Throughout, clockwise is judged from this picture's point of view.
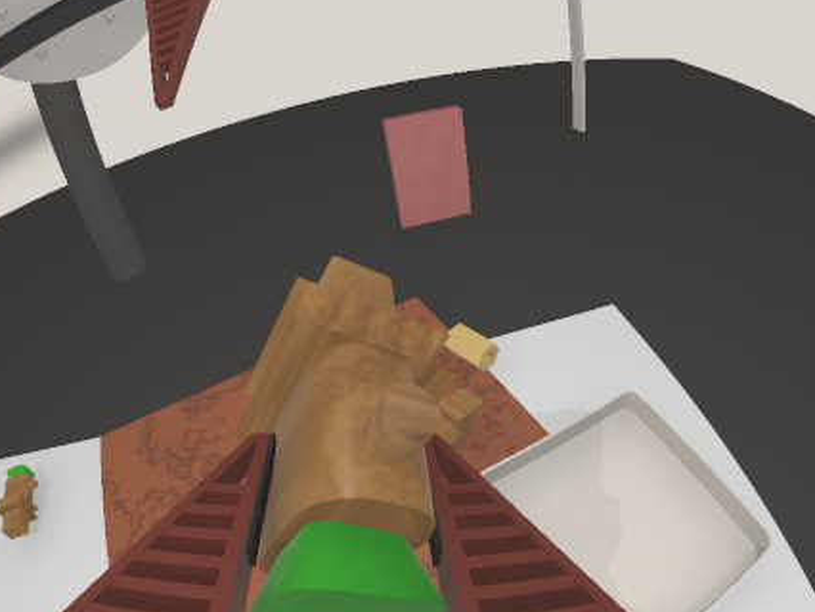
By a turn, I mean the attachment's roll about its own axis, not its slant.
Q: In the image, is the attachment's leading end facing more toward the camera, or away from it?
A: Away

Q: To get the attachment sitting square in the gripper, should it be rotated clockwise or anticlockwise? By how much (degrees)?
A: 25 deg anticlockwise
